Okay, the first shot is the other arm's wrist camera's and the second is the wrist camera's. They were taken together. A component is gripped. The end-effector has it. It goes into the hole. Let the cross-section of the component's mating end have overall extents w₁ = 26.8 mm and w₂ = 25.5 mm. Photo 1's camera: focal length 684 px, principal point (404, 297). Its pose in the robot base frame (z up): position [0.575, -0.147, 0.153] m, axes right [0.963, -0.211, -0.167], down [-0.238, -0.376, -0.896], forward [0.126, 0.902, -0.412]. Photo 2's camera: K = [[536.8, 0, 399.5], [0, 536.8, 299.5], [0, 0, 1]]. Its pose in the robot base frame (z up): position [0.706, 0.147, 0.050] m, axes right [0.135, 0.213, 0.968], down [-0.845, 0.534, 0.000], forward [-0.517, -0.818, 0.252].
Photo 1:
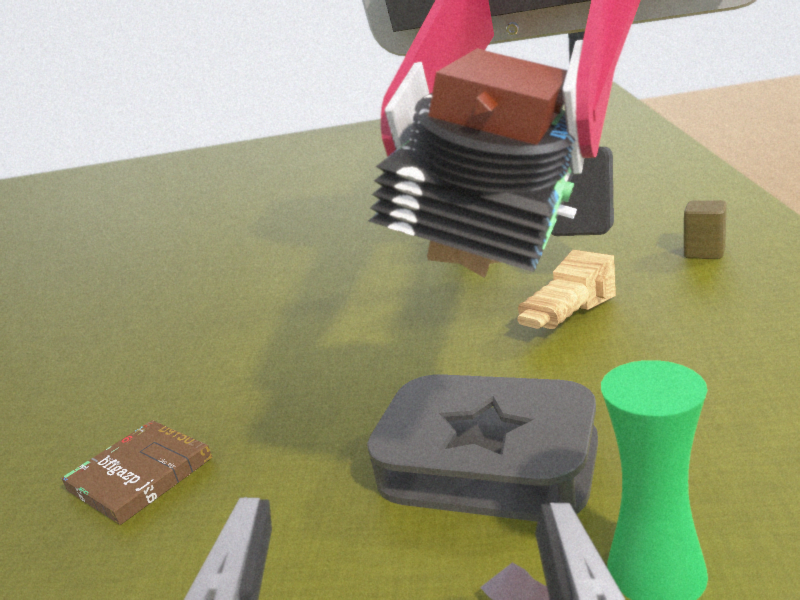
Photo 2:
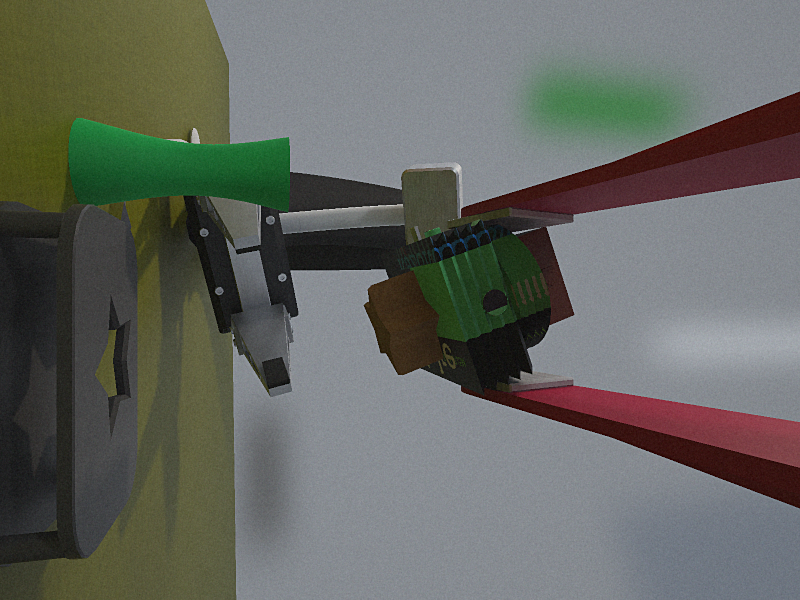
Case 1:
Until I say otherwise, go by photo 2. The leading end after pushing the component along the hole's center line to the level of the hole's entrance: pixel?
(126, 335)
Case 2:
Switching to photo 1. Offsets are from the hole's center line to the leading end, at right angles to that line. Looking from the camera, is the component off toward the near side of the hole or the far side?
Near side
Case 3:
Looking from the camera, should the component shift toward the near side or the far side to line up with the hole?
Far side
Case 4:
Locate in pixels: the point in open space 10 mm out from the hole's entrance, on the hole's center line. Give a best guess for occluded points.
(477, 400)
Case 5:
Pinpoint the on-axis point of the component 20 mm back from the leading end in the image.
(482, 186)
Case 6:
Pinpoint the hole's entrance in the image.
(481, 425)
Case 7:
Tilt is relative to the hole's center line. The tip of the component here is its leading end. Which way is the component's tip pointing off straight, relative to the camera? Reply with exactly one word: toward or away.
away
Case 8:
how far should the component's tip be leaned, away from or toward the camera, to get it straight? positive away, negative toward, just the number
-7°
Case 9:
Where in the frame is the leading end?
(466, 253)
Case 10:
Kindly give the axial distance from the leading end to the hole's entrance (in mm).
66.0
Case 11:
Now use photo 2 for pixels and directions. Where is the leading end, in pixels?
(379, 331)
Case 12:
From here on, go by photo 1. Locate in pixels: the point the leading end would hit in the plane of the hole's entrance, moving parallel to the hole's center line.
(493, 445)
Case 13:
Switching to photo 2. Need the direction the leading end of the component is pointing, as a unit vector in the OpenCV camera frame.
[-0.91, 0.34, -0.24]
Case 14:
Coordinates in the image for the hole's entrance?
(116, 364)
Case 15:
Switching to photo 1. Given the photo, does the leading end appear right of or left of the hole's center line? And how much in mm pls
3.1 mm right
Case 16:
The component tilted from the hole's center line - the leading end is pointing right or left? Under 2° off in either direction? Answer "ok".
Left
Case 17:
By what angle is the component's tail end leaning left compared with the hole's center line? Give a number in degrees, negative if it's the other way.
-19
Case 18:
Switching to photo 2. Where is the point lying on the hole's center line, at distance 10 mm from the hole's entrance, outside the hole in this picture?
(162, 363)
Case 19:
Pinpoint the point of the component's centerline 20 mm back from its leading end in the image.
(441, 307)
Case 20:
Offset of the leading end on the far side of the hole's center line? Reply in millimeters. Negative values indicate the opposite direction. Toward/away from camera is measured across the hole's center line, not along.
8.9
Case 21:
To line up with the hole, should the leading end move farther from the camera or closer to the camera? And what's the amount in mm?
8.9 mm closer
